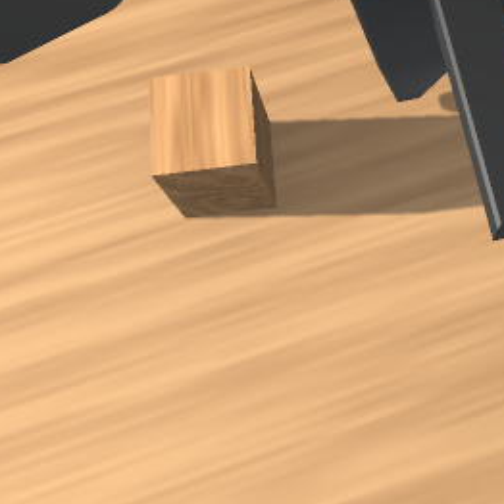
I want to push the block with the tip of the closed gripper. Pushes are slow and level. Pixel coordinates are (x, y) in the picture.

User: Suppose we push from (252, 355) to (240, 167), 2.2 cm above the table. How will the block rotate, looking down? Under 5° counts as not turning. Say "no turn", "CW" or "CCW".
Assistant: CCW
